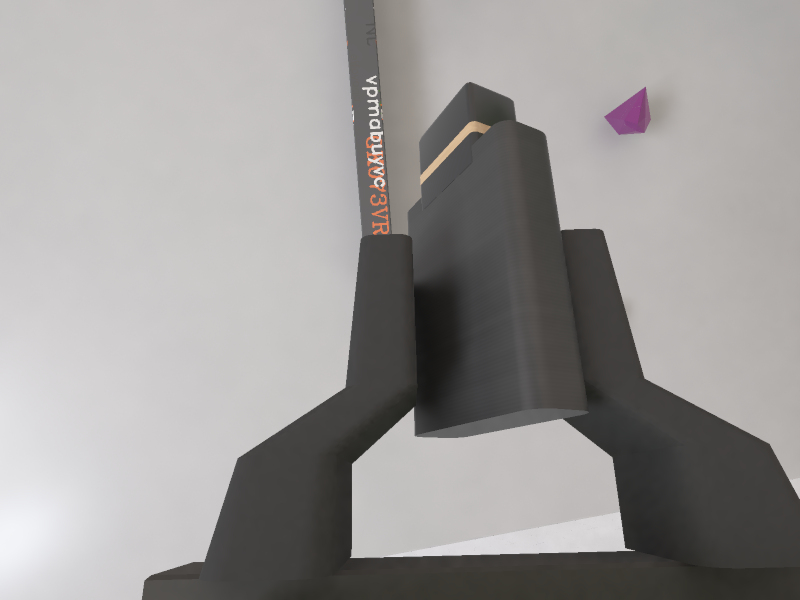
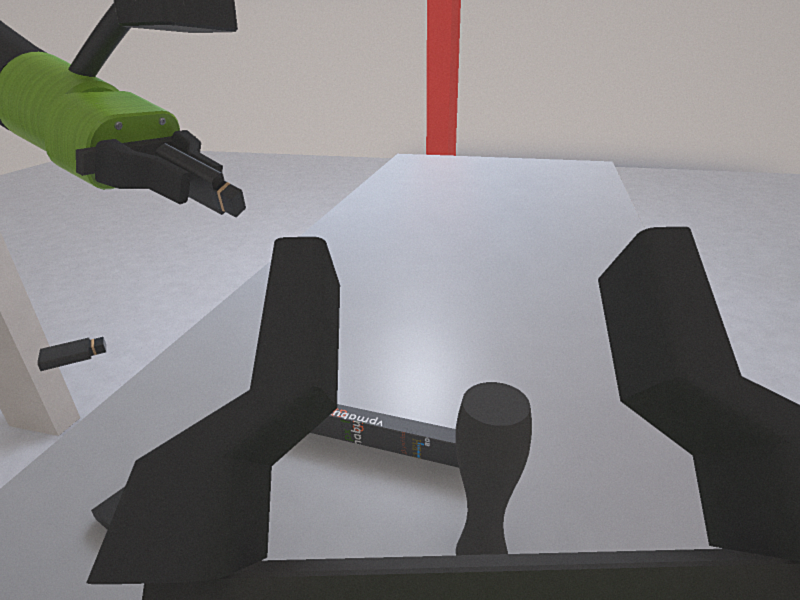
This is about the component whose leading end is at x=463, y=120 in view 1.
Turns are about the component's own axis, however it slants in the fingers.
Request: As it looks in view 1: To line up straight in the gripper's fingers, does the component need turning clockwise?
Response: no
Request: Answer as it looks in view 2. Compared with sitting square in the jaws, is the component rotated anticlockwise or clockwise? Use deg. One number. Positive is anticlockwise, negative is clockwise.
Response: 28
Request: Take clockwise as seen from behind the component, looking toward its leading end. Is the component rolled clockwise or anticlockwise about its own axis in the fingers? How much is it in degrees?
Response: clockwise, 28 degrees
